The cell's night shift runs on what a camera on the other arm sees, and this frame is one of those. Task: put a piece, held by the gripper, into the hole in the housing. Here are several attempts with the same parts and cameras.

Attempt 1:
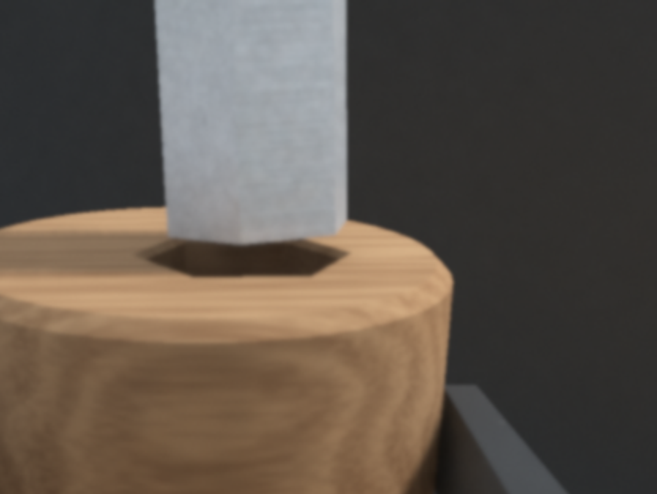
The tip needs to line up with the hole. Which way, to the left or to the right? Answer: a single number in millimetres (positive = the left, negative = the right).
1.6
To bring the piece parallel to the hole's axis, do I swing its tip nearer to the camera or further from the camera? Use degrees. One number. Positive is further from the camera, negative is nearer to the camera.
3
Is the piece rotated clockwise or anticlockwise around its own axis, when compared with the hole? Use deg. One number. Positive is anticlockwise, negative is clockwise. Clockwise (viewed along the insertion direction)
13
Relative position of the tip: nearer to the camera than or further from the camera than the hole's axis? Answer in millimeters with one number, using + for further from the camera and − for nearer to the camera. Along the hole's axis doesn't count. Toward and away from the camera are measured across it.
1.3
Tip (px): (259, 228)
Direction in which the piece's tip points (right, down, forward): [0.05, 0.94, 0.33]

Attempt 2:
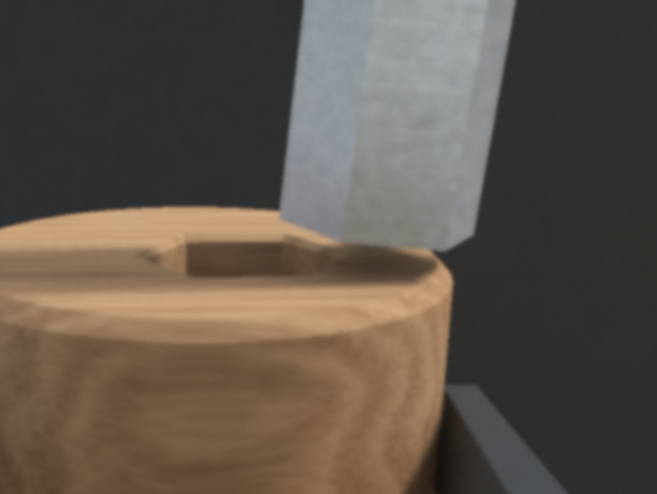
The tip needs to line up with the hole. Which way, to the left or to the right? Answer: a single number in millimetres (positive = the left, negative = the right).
13.1
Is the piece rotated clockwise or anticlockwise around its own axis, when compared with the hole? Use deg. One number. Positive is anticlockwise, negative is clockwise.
-1
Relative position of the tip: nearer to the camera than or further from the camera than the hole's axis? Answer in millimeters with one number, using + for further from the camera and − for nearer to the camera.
-2.4
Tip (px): (376, 227)
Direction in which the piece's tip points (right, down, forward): [-0.09, 0.92, 0.39]
